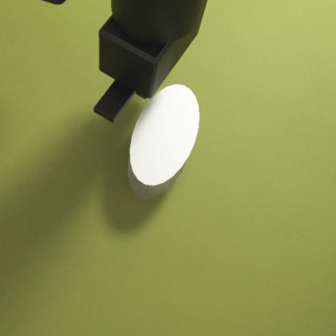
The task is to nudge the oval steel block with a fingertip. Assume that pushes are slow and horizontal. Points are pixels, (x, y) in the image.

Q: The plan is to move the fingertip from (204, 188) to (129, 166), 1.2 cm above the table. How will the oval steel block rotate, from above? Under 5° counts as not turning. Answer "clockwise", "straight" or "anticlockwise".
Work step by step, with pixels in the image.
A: In the image, it goes mostly left.
The center of mass is at (162, 141).
The push's line passes below the center of mass.
Pushing left, below the center of mass, turns it clockwise.
Answer: clockwise
